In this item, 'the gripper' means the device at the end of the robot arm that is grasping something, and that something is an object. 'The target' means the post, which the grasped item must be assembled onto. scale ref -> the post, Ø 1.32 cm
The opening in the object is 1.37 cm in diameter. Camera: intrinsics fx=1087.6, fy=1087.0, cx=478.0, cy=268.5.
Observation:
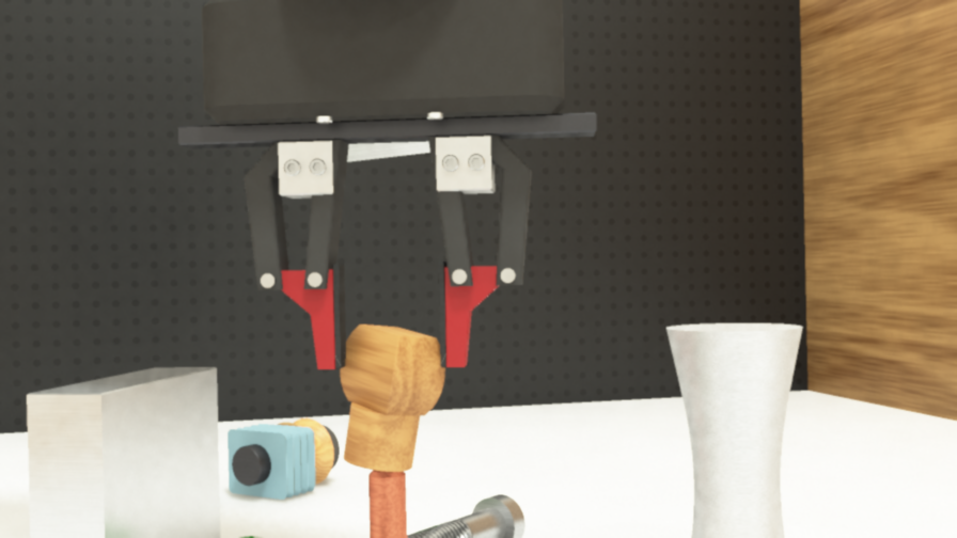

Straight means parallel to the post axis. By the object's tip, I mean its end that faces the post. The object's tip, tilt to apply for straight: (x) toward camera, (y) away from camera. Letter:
x

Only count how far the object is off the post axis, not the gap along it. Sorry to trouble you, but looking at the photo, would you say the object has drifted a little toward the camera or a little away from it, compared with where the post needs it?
toward

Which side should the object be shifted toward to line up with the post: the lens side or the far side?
the far side

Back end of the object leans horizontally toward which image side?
Right

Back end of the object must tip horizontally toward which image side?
Left
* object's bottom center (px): [377, 462]
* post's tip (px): [386, 469]
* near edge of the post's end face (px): [387, 472]
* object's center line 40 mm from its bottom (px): [396, 339]
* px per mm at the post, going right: 2.9
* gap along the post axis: 8.7 mm
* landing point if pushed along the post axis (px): [378, 490]
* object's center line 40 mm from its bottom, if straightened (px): [374, 338]
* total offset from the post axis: 34.2 mm
